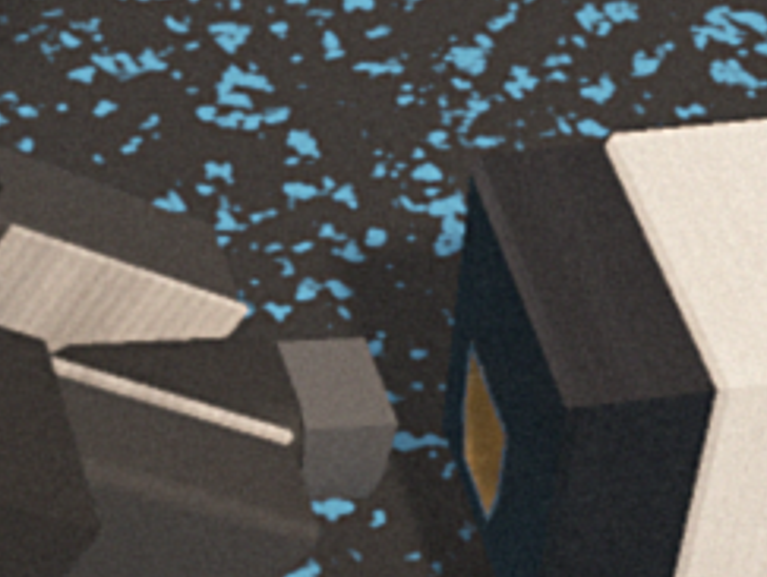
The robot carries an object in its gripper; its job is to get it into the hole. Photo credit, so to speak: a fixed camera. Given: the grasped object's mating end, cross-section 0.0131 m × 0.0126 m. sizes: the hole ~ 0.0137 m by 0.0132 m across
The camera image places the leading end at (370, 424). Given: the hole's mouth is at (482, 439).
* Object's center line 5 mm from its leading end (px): (325, 427)
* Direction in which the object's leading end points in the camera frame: [0.93, -0.11, 0.35]
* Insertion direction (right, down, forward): [0.96, -0.15, 0.22]
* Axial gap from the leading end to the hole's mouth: 12.7 mm
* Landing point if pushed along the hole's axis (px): (485, 410)
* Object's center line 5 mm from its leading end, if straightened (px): (324, 430)
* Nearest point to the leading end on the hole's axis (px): (368, 453)
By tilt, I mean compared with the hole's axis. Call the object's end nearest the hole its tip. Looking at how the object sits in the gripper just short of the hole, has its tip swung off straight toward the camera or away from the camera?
Its tip has swung 7° away from the camera.
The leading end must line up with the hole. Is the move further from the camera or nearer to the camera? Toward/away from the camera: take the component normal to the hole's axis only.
Further
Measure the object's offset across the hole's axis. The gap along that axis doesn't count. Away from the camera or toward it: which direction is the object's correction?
Away from the camera.
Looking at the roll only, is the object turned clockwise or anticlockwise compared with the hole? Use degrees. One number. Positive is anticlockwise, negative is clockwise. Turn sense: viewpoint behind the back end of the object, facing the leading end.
-3
